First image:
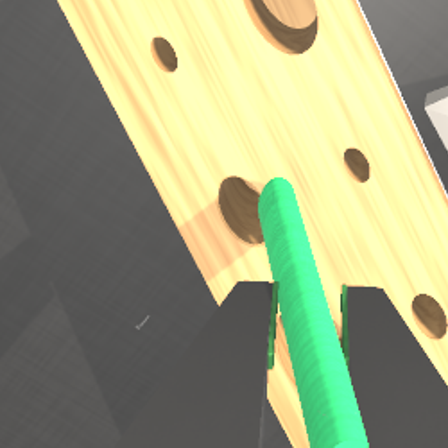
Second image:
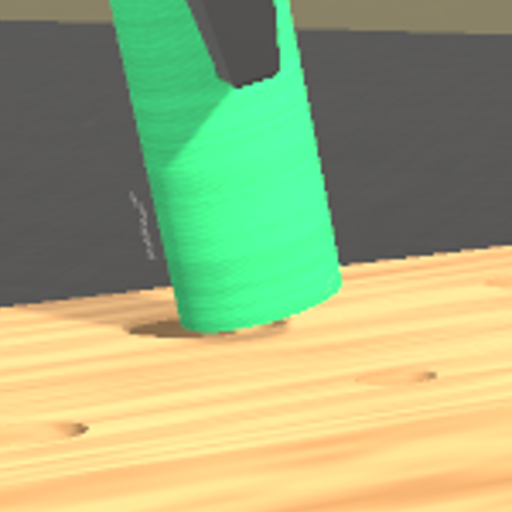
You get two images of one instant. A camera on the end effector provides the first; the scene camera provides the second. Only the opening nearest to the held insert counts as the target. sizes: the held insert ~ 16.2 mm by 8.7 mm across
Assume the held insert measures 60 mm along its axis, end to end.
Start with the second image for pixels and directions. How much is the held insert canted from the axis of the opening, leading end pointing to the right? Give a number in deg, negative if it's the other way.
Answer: +12
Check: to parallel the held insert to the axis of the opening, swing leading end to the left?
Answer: Yes
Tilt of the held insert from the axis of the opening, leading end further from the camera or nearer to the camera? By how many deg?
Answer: Further, 17°
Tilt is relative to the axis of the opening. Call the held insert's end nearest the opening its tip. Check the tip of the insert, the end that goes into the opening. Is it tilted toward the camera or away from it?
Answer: Away from it
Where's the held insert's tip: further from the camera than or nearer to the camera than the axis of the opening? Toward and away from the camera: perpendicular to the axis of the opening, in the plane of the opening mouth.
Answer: Nearer
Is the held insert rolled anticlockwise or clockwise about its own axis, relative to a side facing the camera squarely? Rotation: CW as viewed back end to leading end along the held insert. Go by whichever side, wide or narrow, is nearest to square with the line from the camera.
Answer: Anticlockwise
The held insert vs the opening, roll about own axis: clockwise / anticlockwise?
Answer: Clockwise
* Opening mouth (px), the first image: [244, 211]
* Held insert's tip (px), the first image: [277, 205]
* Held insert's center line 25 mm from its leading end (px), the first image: [299, 291]
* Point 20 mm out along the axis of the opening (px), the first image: [233, 256]
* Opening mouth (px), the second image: [207, 322]
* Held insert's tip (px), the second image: [261, 302]
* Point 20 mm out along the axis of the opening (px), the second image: [212, 121]
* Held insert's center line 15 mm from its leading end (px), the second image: [233, 164]
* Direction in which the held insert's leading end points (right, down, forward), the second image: [0.16, 0.87, 0.47]
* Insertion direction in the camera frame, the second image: [-0.03, 0.98, 0.20]
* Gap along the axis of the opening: 3.6 mm
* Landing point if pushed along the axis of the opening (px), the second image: [260, 338]
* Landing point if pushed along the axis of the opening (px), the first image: [278, 198]
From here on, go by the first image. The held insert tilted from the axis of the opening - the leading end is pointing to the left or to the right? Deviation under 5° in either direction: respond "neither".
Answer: Left
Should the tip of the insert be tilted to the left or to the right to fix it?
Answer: The tip should be tilted to the right.
